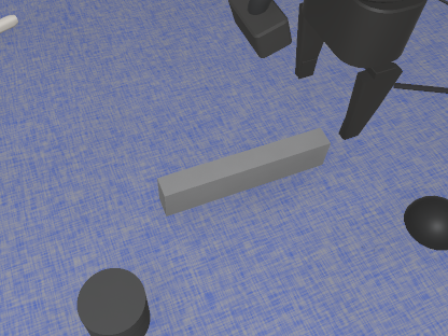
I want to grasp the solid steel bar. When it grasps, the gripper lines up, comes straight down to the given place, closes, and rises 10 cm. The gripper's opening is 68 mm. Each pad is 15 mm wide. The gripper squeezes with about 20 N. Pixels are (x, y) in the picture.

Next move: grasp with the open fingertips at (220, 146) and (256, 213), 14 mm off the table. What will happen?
It's held firmly, and lifts cleanly.
